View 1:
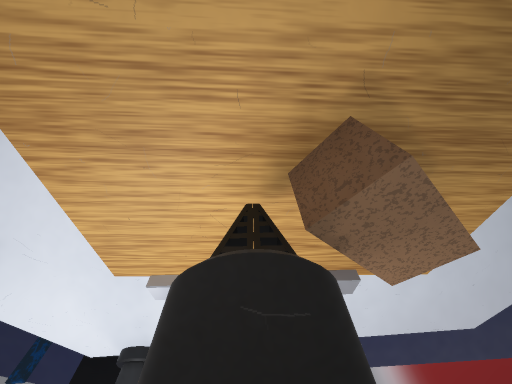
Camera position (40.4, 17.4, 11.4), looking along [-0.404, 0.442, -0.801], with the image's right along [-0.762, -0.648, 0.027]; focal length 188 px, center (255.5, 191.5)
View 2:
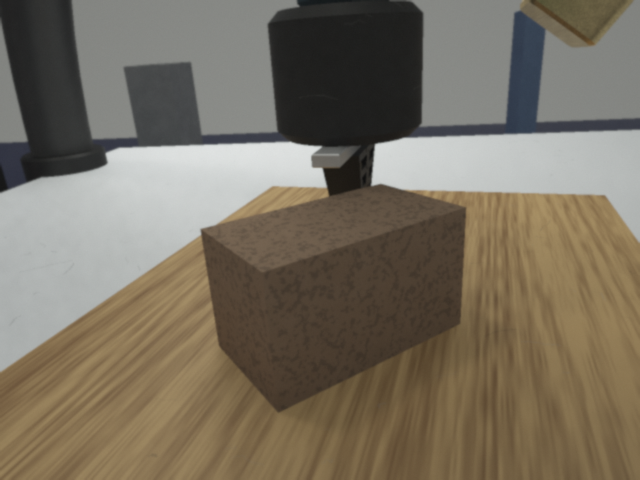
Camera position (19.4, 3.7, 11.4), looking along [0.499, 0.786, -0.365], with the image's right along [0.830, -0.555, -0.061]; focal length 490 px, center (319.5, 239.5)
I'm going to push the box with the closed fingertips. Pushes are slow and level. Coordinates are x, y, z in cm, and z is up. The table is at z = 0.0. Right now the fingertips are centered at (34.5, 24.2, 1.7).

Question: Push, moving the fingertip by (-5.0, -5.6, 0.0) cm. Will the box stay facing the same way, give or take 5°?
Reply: No.
